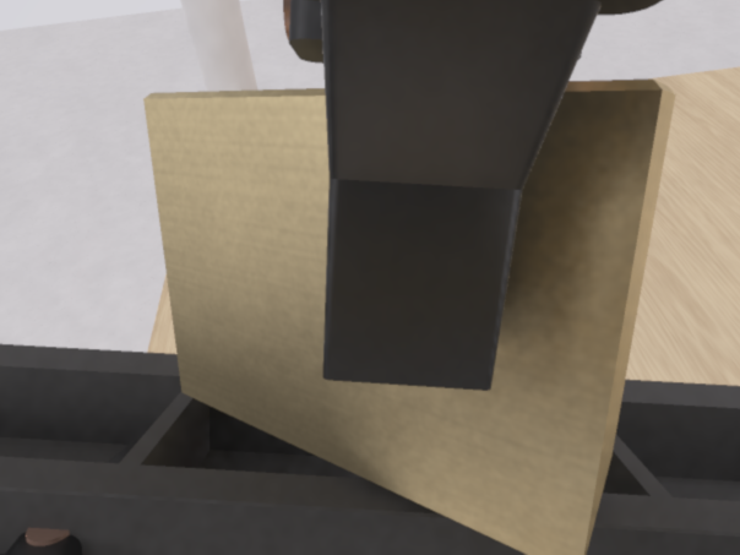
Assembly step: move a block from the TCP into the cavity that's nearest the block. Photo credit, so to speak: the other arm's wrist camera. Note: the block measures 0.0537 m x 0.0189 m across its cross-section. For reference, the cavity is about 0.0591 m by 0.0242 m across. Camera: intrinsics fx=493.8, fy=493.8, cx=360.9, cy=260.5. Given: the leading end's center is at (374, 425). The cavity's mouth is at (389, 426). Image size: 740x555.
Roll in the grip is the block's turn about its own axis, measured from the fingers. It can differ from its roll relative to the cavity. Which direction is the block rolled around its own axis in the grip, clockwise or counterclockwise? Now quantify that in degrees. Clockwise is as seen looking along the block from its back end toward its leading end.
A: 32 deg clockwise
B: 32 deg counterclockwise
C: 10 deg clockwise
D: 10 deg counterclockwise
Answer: A
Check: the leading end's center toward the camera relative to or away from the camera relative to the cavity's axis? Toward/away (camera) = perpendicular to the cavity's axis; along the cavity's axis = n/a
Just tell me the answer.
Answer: Toward
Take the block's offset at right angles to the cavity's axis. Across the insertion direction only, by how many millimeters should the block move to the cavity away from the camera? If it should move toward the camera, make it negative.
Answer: +4.0 mm
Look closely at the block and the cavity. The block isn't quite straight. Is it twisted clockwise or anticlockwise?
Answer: clockwise
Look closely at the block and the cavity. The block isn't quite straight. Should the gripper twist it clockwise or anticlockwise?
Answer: anticlockwise
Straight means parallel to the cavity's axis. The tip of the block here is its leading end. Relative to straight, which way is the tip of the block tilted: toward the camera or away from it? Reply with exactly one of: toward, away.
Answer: away
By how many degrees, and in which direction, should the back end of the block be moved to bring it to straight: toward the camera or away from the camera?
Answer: 7°, away from the camera
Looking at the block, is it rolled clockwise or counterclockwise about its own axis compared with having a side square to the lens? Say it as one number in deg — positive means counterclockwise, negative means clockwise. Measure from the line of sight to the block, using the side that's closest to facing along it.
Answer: -32
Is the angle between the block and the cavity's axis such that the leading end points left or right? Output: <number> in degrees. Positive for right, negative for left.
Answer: +3
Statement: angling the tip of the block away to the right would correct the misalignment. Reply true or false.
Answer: false
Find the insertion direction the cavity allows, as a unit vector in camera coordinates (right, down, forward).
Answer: [-0.05, 0.98, 0.19]
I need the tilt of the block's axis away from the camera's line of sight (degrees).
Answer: 54 deg
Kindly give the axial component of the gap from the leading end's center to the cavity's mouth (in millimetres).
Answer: 2.2 mm
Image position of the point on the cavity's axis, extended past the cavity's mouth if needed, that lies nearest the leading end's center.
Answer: (390, 411)
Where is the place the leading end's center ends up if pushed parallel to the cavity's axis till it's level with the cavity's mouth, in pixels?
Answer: (373, 440)
